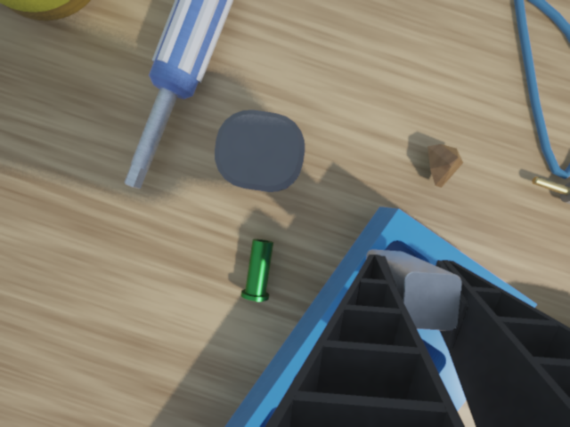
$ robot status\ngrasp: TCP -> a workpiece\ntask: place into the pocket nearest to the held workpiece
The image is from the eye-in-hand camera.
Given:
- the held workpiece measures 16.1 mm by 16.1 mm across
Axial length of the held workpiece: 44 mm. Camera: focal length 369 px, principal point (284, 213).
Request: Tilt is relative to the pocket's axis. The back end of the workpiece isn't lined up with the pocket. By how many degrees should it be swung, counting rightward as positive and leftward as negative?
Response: -2°

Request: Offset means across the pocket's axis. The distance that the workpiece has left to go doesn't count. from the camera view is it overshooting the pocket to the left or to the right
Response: to the left

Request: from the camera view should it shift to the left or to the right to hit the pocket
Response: to the right

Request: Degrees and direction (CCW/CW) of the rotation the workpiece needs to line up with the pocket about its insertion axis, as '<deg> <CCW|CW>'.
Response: 30 CW

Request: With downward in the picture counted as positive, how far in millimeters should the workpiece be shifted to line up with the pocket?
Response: +1.4 mm

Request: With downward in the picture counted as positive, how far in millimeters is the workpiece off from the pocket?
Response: -1.4 mm

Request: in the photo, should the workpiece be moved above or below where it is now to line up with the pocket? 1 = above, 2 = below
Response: 2
